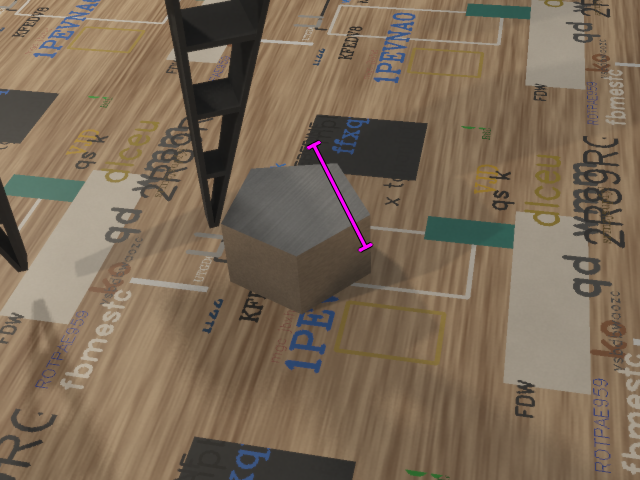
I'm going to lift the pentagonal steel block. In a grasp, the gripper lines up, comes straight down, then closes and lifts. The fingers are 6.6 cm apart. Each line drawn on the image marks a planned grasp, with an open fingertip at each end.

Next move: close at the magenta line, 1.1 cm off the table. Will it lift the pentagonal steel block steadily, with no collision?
No

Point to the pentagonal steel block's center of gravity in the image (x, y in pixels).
(297, 233)
